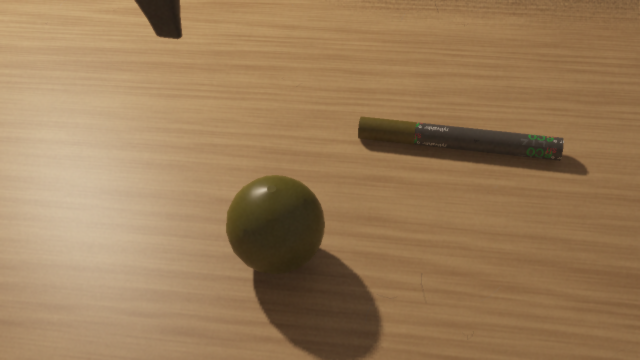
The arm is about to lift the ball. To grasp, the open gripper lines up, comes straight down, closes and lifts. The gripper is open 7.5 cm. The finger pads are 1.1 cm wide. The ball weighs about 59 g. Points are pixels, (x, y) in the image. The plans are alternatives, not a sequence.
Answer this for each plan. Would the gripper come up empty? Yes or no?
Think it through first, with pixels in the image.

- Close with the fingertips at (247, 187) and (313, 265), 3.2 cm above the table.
Way in: clear.
The fingers overlap it by 2.5 cm from their tips.
Width at the pads: 5.6 cm
Once gripped, the pads press on it about 10° from head-on.
Weight: about 59 g
Center of mass: (275, 224), 0.0 cm horizontally from the middle of where it's gripped
The pads can hold that.
Answer: No

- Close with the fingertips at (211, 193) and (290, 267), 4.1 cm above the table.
Way in: clear.
The fingers overlap it by 1.3 cm from their tips.
They meet a corner or a slope.
That's too steep for friction to hold.
Answer: Yes
